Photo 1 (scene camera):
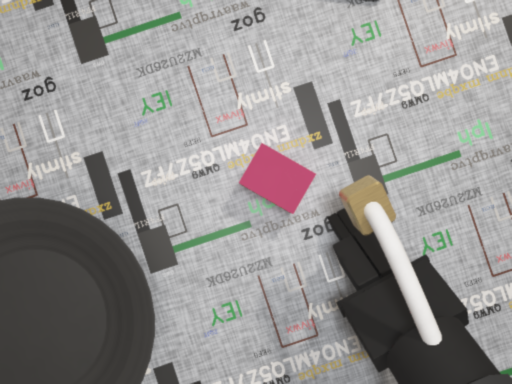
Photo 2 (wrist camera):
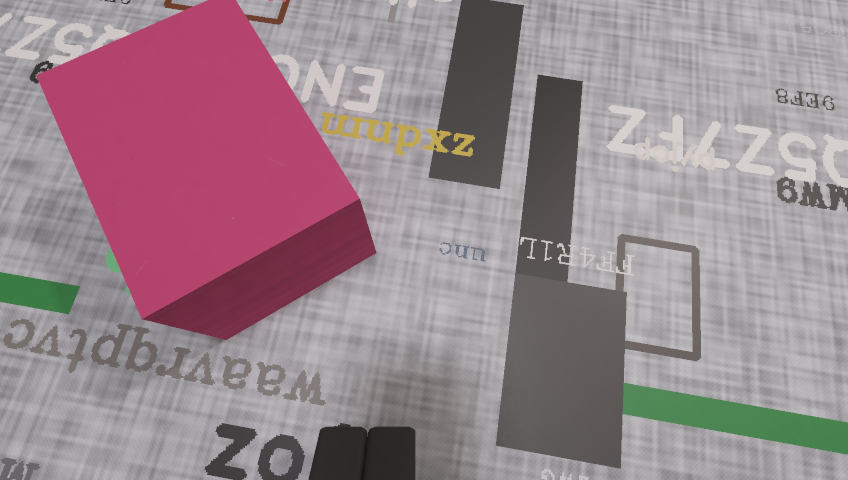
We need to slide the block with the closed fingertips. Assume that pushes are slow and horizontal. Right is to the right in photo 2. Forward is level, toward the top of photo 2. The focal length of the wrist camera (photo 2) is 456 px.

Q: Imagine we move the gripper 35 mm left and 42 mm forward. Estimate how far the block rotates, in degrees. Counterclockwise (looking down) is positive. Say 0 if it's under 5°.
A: -21

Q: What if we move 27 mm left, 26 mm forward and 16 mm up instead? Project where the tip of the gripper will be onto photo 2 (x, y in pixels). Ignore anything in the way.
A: (229, 318)

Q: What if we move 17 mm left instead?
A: (288, 455)
